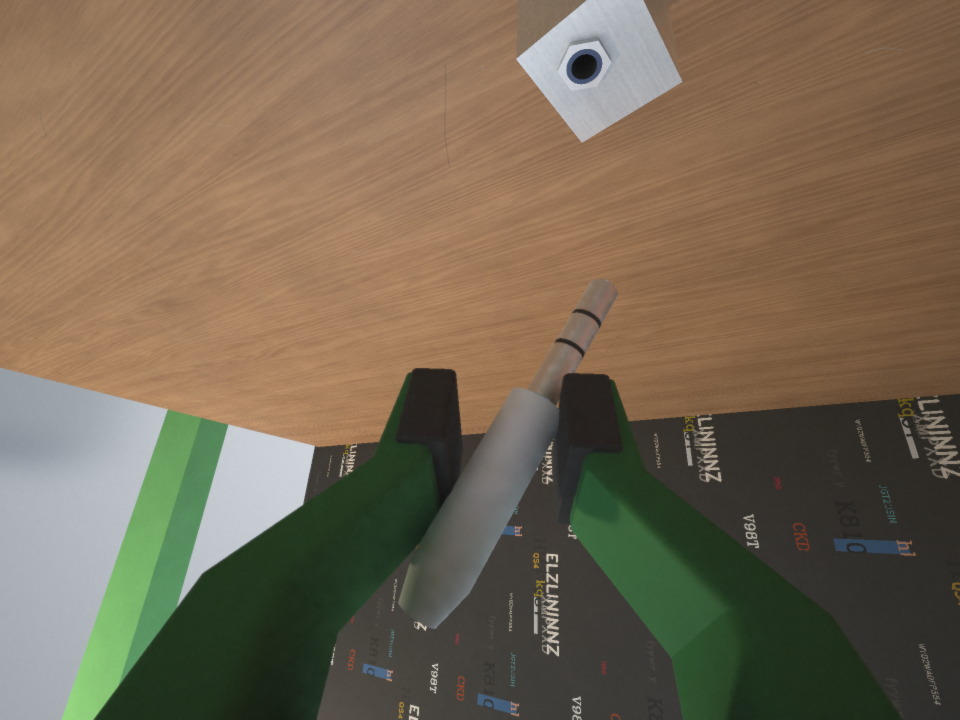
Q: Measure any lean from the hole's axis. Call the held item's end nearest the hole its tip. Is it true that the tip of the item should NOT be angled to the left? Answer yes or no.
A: no
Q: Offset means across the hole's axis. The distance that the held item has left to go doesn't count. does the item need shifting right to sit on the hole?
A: no
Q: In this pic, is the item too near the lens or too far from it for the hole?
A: Too far
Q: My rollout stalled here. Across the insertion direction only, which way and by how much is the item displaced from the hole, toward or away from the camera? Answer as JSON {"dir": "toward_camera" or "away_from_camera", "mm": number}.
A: {"dir": "away_from_camera", "mm": 1}
